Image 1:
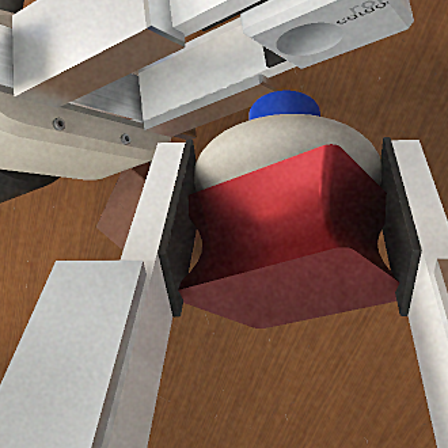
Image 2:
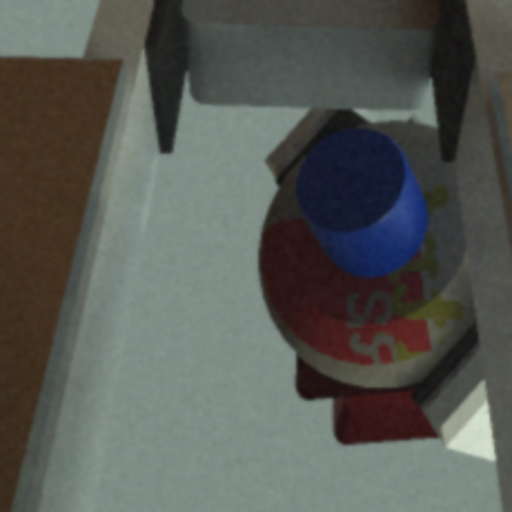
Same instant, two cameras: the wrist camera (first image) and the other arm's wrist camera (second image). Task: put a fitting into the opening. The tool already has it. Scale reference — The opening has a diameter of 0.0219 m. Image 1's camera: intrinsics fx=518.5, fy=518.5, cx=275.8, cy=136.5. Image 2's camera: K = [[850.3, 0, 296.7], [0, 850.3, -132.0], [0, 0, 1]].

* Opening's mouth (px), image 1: [309, 40]
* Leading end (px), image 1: [284, 112]
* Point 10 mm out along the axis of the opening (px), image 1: [314, 68]
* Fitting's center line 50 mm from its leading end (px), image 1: [292, 270]
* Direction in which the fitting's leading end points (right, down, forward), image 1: [-0.03, -0.82, 0.57]
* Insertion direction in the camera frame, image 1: [-0.15, -0.95, 0.28]
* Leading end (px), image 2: [349, 177]
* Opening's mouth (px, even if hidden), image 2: [315, 48]
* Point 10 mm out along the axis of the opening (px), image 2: [314, 86]
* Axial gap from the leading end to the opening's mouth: 23 mm
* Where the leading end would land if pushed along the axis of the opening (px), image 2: [356, 93]
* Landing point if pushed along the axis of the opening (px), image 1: [273, 43]

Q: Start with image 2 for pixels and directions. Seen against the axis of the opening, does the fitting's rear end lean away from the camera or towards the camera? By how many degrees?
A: Away, 5°

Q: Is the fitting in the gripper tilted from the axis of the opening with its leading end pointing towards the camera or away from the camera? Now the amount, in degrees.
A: Towards, 5°

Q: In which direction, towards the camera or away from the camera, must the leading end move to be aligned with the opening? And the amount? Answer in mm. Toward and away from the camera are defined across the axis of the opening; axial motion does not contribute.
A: Away, 9 mm

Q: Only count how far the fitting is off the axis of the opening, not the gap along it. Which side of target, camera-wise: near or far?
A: Near.

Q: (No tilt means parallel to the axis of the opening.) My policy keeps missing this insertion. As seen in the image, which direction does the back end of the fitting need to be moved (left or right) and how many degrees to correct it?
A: Left, 19 degrees

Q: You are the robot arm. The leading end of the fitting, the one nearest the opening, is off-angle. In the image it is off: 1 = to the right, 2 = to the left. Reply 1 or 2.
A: 2

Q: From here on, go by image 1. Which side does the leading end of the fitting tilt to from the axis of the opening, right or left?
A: Right
